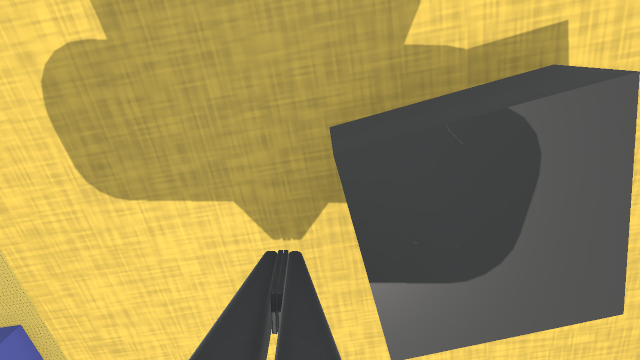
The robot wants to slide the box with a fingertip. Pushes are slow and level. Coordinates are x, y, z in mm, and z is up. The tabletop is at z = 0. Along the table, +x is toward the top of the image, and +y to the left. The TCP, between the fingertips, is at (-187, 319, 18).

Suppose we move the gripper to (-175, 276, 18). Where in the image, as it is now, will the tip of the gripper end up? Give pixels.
(420, 236)

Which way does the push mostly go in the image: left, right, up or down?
right

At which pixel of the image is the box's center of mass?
(470, 217)

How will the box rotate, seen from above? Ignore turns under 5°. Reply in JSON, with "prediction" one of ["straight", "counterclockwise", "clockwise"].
{"prediction": "straight"}
